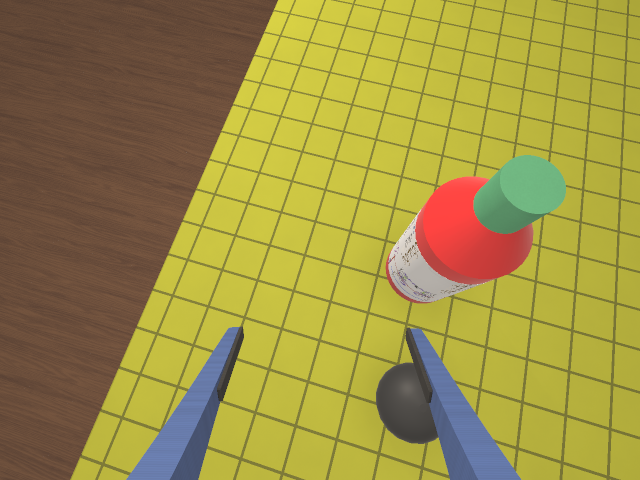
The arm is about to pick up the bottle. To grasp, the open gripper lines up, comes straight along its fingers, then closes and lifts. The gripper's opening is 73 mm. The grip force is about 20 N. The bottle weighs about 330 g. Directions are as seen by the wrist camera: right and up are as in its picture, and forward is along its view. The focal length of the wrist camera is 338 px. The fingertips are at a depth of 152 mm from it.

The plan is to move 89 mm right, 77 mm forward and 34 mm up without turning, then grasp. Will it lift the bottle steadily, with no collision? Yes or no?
Yes

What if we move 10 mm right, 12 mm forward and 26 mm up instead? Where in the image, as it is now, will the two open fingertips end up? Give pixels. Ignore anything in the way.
(270, 270) and (420, 271)

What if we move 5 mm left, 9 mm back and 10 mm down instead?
(226, 361) and (399, 362)

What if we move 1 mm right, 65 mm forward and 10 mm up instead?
(268, 288) and (382, 289)

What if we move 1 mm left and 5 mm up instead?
(242, 320) and (404, 321)
